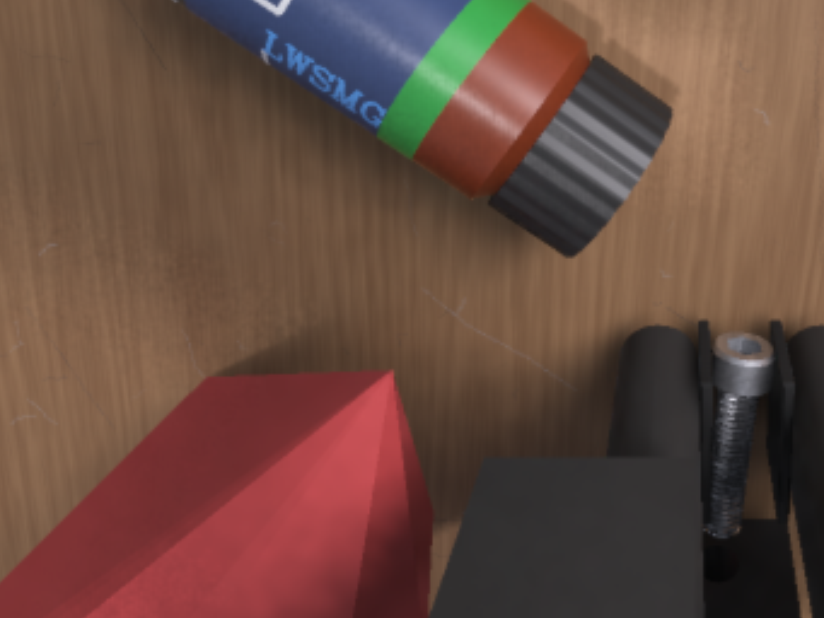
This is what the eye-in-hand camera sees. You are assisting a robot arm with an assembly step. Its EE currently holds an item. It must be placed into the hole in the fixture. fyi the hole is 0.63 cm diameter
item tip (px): [720, 524]
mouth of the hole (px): [717, 563]
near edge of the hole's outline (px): [717, 582]
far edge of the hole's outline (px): [718, 545]
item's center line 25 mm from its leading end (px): [741, 365]
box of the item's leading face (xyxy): [701, 510, 740, 538]
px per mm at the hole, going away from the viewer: 5.8
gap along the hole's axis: 6 mm
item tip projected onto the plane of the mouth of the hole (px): [720, 558]
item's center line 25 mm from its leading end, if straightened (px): [722, 375]
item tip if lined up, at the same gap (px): [718, 529]
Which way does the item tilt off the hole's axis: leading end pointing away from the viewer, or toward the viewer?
toward
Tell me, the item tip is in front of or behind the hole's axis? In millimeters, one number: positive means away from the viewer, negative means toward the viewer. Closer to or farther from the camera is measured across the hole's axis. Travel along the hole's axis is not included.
1
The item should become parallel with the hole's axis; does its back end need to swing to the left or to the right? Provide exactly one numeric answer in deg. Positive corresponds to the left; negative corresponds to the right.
6
